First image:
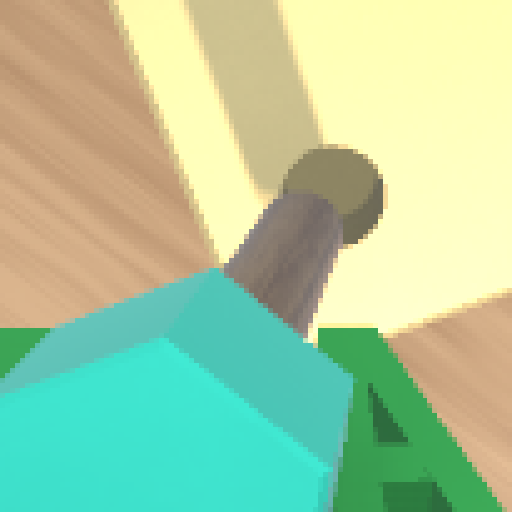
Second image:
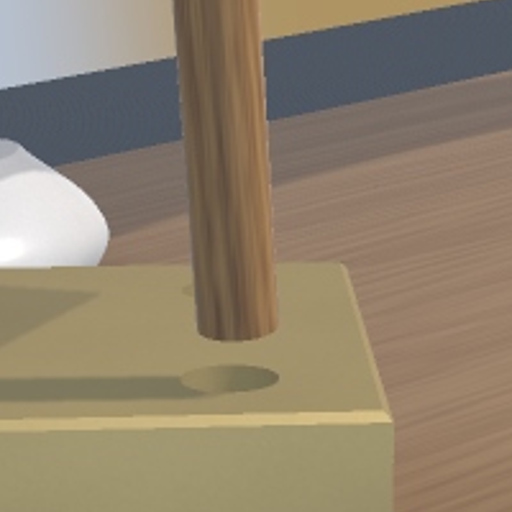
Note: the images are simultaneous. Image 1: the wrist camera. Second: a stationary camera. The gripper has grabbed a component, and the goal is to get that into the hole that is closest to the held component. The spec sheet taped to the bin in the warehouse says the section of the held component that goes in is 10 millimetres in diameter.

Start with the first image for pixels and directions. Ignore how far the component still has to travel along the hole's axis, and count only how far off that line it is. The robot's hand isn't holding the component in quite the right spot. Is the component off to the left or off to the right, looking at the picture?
It's off to the left.

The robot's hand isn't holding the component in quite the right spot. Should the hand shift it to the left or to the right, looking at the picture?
It should shift it to the right.

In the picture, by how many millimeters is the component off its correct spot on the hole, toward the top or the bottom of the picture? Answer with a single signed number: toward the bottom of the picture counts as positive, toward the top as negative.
+2.8 mm

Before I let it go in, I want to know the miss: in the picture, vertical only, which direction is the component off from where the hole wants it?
Down

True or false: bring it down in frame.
False

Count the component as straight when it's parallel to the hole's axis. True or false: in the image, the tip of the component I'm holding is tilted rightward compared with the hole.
True

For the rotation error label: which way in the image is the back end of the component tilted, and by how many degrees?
Left, 7°

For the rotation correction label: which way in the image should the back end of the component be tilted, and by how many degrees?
Right, 7°
